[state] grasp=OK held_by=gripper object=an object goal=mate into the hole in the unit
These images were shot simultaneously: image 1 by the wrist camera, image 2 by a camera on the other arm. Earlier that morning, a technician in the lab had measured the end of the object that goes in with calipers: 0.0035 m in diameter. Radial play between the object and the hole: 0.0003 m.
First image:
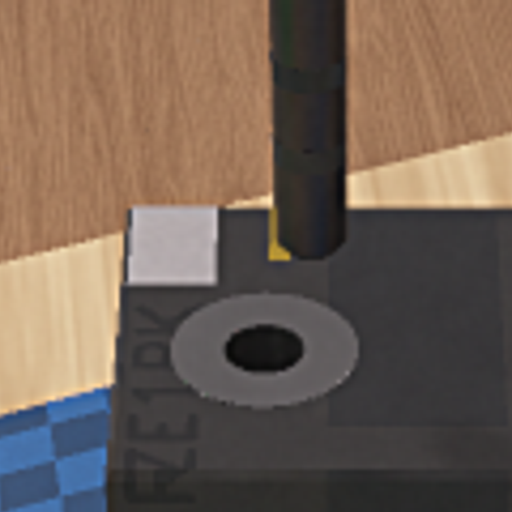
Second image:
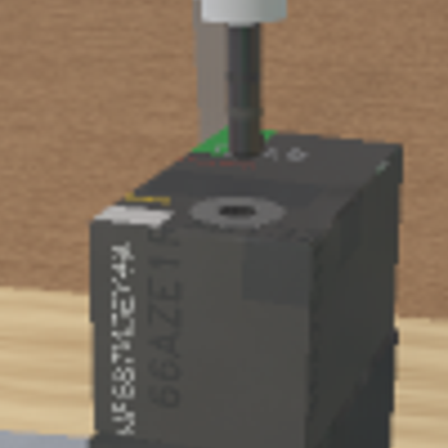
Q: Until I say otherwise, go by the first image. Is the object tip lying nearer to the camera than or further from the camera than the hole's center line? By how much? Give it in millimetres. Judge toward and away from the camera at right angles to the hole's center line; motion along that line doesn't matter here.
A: 0.1 mm nearer
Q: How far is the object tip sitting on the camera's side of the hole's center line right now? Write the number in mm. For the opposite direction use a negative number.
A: 0.1
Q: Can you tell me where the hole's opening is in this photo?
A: (264,349)
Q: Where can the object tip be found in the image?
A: (311,246)
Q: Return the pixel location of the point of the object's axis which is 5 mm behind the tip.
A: (310,136)
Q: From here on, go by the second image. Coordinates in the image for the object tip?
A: (245,155)
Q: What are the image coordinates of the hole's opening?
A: (237,211)
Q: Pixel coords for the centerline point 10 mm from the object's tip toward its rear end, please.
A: (244,56)
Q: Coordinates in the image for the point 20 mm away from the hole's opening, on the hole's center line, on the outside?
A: (240,11)
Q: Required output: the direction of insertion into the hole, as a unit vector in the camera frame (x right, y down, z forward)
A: [-0.02, 0.94, 0.34]
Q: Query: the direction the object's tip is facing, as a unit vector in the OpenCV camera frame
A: [0.01, 0.94, 0.34]
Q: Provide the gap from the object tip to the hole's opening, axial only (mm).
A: 5.1
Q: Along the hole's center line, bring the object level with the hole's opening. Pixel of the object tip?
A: (244,204)
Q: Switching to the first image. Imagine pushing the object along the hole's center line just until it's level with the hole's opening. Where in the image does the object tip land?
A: (312,349)
